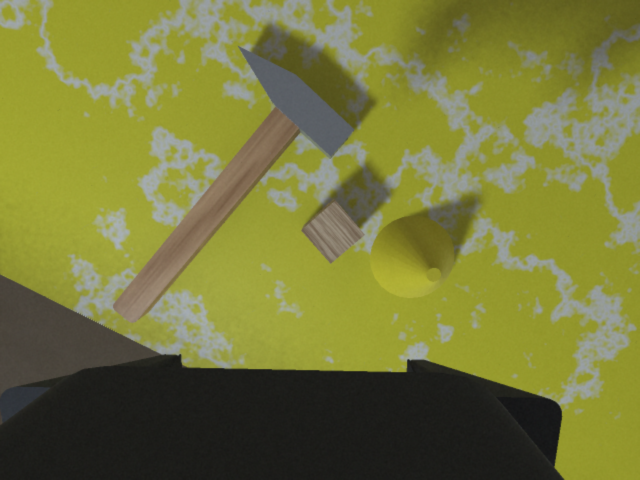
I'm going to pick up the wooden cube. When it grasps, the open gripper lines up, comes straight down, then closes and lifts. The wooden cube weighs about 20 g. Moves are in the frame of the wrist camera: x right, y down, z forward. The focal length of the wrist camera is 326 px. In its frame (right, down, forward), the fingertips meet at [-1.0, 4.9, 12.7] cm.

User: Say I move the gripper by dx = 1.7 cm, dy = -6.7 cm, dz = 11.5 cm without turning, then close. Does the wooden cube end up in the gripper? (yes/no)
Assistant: no
